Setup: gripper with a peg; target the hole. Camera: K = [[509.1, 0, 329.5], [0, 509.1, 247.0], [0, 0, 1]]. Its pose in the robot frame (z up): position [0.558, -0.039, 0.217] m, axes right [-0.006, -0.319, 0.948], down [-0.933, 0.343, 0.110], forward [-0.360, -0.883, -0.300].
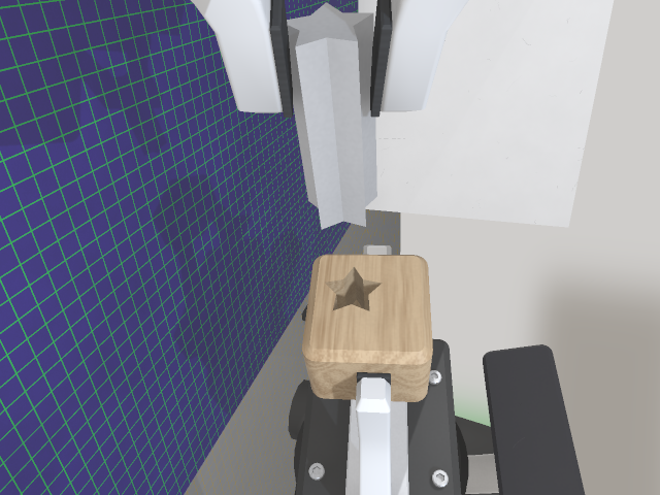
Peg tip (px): (343, 206)
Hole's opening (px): (352, 290)
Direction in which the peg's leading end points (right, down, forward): [0.08, 0.66, 0.75]
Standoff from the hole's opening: 29.1 mm
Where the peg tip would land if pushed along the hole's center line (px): (351, 295)
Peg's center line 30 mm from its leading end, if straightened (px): (329, 59)
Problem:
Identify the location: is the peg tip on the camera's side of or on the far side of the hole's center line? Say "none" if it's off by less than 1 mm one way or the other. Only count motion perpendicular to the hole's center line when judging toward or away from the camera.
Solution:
Camera's side
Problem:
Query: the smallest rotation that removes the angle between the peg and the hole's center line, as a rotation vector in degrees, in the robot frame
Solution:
[0, 0, 0]
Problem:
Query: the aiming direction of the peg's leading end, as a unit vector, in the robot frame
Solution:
[-0.88, -0.47, -0.07]
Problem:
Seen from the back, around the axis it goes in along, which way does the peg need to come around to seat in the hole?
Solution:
Clockwise
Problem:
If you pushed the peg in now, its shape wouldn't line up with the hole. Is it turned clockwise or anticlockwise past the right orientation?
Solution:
It's turned anticlockwise past it.
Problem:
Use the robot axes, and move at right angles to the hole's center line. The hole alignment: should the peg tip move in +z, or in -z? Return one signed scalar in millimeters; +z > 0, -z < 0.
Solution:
-0.1
